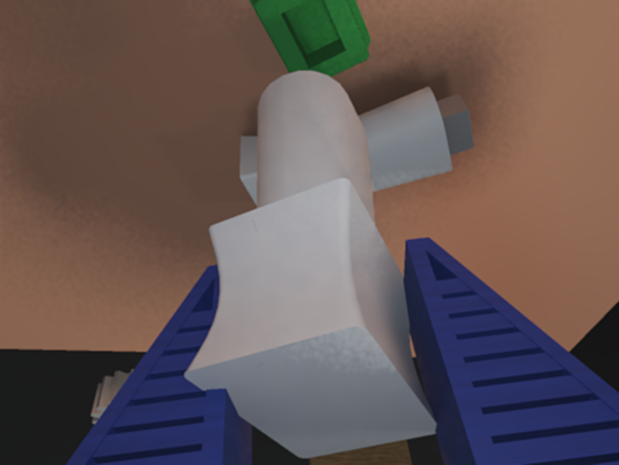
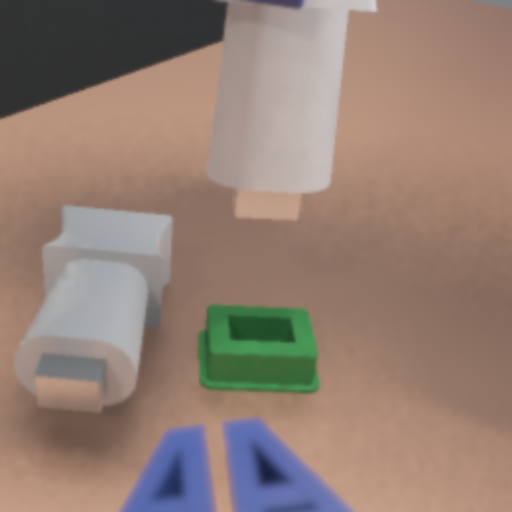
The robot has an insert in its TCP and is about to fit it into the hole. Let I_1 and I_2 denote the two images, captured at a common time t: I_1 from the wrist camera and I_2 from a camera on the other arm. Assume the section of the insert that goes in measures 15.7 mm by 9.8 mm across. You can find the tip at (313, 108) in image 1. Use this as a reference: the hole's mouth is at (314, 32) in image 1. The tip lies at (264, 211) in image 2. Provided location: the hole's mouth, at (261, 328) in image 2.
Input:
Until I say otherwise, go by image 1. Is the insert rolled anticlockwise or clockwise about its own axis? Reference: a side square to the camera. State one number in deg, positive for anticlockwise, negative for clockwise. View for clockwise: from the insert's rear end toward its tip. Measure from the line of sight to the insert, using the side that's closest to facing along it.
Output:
23
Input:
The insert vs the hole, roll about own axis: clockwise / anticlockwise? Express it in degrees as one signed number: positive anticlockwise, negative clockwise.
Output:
0
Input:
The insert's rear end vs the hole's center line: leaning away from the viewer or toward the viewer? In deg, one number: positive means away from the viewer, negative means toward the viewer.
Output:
1
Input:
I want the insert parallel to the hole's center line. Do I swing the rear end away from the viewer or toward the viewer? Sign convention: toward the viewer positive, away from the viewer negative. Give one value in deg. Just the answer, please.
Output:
1
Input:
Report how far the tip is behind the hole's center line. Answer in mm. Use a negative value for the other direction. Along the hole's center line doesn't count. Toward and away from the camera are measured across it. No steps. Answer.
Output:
3.7
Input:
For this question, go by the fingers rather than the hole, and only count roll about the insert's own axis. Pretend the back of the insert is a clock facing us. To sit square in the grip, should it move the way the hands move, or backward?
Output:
It should move the way the hands move, 20°.
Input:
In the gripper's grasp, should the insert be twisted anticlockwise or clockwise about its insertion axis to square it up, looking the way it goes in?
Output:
Clockwise
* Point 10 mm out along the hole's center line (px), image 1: (317, 48)
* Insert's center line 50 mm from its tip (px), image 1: (320, 271)
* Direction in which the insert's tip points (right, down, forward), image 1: [-0.02, -0.73, 0.69]
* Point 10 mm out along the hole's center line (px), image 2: (265, 297)
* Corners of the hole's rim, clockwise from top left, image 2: (227, 315), (290, 317), (295, 342), (230, 340)
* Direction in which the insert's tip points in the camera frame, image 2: [-0.07, 0.82, 0.57]
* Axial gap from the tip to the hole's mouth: 32.6 mm
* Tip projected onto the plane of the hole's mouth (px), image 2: (250, 318)
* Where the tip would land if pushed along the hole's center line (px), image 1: (303, 48)
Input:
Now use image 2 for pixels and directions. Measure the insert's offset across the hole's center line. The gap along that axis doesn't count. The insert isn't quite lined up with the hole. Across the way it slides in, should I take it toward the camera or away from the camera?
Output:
toward
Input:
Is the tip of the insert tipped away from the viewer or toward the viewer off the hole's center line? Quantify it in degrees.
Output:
Toward, 4°
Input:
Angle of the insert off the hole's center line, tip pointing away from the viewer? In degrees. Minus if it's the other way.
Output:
-4
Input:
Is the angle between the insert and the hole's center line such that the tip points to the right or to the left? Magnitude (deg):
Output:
Right, 1°
